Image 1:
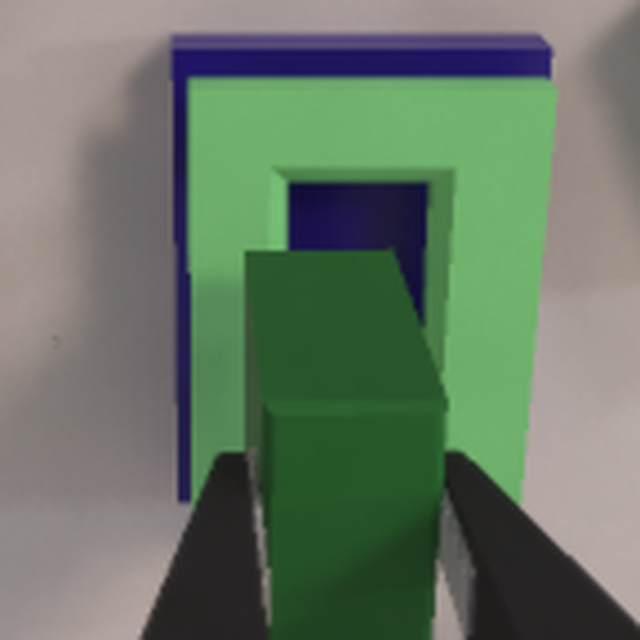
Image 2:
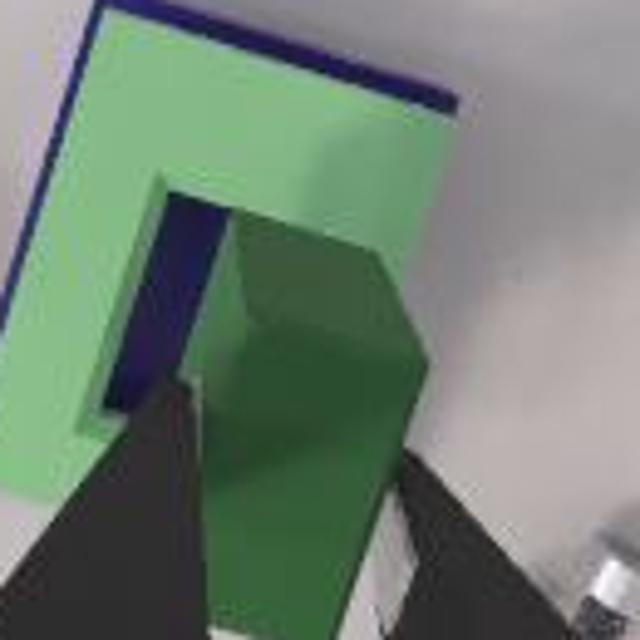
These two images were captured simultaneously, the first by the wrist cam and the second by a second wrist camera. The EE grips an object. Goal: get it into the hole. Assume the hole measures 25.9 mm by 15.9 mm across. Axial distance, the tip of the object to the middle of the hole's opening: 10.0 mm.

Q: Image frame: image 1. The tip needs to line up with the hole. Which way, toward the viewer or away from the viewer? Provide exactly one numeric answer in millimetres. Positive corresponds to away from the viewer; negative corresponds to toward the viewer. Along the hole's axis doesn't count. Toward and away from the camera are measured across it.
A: -1.6
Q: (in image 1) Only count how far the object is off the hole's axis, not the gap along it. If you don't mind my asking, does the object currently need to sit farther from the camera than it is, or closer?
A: closer
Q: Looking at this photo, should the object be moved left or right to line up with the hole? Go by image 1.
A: It should be moved right.
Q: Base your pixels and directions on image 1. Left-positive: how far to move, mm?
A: -6.1 mm
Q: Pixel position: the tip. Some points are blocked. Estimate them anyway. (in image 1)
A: (315, 361)
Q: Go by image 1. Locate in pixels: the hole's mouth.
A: (358, 300)
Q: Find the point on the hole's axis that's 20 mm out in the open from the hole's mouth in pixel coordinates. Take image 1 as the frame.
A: (378, 370)
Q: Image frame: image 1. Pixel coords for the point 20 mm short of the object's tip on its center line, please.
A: (331, 441)
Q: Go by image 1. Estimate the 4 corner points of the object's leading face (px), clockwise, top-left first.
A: (252, 255), (382, 254), (373, 460), (251, 461)
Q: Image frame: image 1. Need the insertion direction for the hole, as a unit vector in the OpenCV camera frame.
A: [-0.05, -0.43, 0.90]
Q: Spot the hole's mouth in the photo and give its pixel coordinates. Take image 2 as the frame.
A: (204, 329)
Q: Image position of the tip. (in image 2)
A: (266, 344)
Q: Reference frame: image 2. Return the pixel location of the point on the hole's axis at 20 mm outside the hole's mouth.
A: (205, 387)
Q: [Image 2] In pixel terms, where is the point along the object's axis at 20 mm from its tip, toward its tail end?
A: (275, 407)
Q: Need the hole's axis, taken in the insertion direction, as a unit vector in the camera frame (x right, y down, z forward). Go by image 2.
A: [-0.03, -0.10, 0.99]
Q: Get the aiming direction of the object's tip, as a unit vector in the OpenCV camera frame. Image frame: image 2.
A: [-0.03, -0.10, 0.99]
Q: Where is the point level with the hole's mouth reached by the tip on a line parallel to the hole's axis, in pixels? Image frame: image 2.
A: (262, 318)
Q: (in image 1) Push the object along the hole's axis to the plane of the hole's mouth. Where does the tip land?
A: (308, 326)
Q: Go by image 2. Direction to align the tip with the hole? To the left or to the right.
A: Left
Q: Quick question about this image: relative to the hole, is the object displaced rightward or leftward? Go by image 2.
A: It's displaced rightward.
